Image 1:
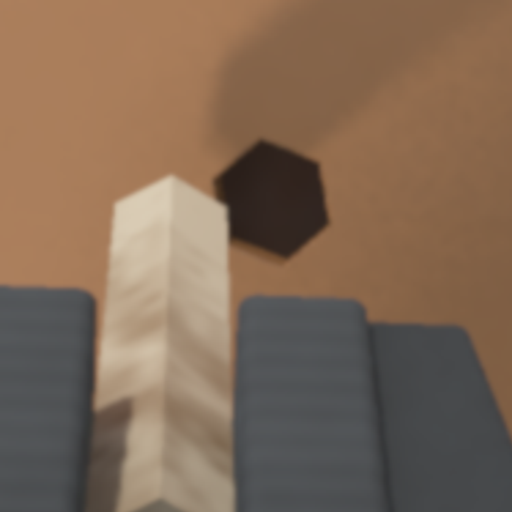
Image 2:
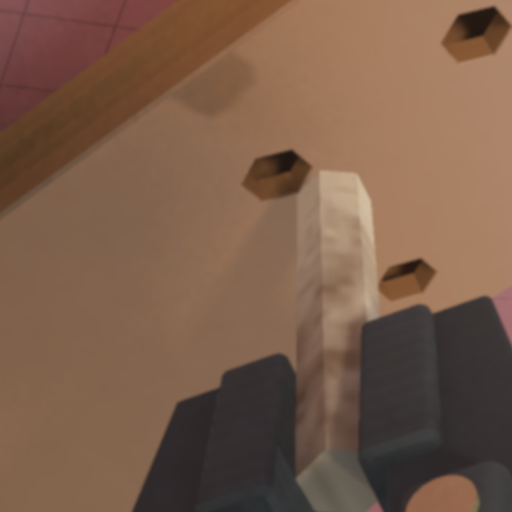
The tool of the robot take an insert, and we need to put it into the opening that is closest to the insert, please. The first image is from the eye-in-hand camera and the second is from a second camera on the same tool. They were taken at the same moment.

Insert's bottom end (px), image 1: [169, 236]
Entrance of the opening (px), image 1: [271, 202]
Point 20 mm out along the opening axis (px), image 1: [228, 246]
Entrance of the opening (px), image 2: [276, 176]
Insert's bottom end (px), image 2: [334, 198]
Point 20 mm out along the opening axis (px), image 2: [327, 331]
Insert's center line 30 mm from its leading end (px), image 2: [343, 432]
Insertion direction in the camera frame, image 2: [-0.28, -0.58, 0.77]
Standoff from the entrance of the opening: 7 mm
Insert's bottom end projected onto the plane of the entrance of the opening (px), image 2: [315, 147]
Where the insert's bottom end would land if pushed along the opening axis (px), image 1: [188, 221]
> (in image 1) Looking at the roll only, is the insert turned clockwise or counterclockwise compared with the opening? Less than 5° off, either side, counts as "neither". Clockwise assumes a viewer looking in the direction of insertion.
Clockwise
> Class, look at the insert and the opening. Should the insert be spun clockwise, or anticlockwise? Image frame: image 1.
anticlockwise
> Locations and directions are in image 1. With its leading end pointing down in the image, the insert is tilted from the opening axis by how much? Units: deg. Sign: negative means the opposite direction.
-16.4
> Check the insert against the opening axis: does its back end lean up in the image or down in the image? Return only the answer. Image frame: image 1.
Down
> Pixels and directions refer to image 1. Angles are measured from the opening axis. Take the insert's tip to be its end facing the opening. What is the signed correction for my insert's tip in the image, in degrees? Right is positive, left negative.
7.7°
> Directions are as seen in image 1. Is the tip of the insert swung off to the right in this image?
No.
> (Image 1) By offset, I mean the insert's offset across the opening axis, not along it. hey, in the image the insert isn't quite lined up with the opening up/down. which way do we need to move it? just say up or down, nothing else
up
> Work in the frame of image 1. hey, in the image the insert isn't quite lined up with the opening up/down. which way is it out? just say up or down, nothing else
down
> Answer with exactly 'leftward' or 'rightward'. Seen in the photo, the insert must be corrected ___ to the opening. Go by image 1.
rightward
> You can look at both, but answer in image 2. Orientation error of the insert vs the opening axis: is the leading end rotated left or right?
Right
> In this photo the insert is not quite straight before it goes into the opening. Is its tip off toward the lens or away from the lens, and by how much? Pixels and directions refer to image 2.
Away from the lens, 14.6°
